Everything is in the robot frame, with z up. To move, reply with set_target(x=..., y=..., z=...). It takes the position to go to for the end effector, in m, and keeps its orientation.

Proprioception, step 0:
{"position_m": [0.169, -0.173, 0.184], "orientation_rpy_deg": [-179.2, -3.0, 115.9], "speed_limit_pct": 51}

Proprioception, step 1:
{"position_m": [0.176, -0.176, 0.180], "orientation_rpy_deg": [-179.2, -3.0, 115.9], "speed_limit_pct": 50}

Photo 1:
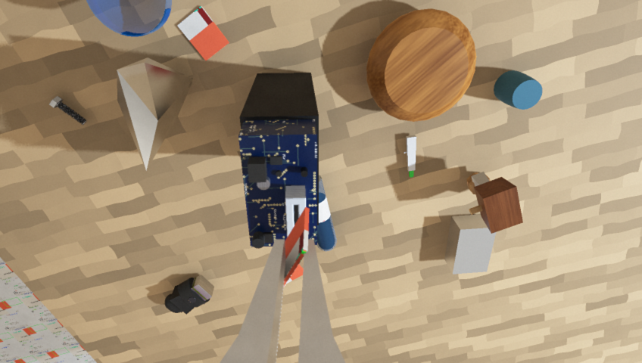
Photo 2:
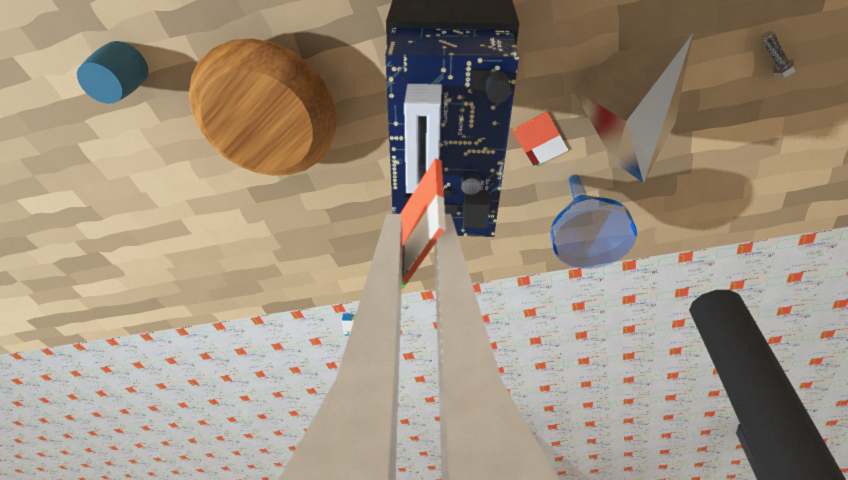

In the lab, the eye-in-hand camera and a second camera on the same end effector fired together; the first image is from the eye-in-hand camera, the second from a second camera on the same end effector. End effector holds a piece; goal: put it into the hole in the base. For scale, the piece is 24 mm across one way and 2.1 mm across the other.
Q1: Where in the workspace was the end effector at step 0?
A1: [0.169, -0.173, 0.184]
